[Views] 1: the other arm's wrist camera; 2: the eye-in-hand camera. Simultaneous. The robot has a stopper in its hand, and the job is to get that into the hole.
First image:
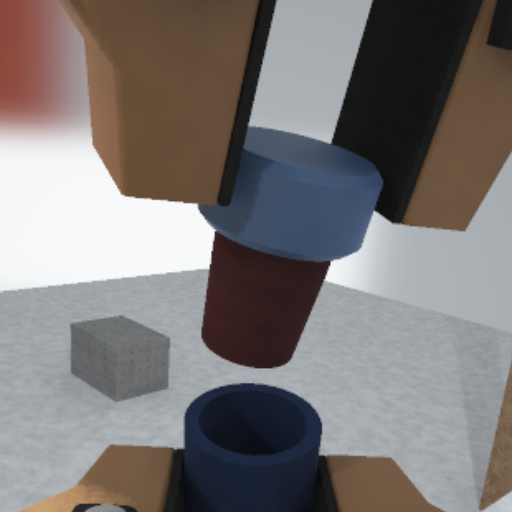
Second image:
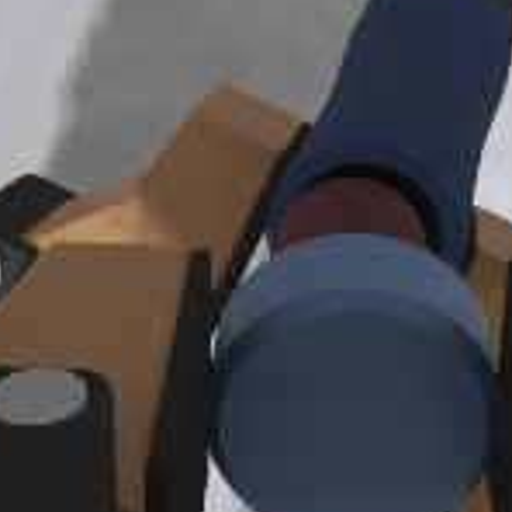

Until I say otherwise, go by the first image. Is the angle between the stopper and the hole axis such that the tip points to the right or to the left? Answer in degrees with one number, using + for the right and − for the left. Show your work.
Tip at (247, 342)
20 mm back along its center line: (290, 183)
If it were straight, that would be at (256, 178)
The difference has a component of 33.7 px to the right
At about 9.38 px/mm, that's 33.7 / 9.38 = 3.6 mm
Its rear end leans asin(3.6 / 20) = 10° that way, so its tip points to the left
=> -10

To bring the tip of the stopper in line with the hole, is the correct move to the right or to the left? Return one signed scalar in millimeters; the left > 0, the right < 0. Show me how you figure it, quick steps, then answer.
Tip at (247, 342), hole at (252, 420)
Gap along the axis ≈ 9.2 mm
Pushed straight in, it lands at (243, 405)
Its miss has a component of 10.2 px to the left
Scale that way ≈ 7.92 px/mm
Offset = 10.2 / 7.92 = 1.3 mm
=> -1.3

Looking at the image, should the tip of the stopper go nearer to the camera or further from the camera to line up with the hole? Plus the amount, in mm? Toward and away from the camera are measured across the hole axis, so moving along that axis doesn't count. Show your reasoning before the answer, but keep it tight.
The first image: tip at (247, 342), hole at (252, 420)
The second image: tip at (351, 244), hole at (364, 237)
Let g be the gap along the axis, d the offset away from the first image's camera, and s the offset to the right in the first image
s ≈ -1.3 mm
In the first image it looks 9.4 mm out along the axis: 0.81 g + 0.58 d + 0.01 s = 9.4
In the second image it looks 0.9 mm out along the axis: 0.42 g - 0.9 d + 0.13 s = 0.9
Solving: g = 9.3 mm, d = 3.2 mm
=> 3.2 mm nearer

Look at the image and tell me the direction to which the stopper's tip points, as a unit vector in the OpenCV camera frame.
[-0.21, 0.85, 0.47]

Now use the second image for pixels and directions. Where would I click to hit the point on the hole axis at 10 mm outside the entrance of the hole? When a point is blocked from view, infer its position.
(346, 289)

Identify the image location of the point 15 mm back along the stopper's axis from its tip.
(352, 351)

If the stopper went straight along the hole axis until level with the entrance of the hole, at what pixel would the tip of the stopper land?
(367, 200)

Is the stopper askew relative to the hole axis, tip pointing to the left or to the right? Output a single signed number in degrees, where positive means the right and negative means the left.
-10

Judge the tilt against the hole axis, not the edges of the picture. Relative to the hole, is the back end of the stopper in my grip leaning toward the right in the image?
Yes
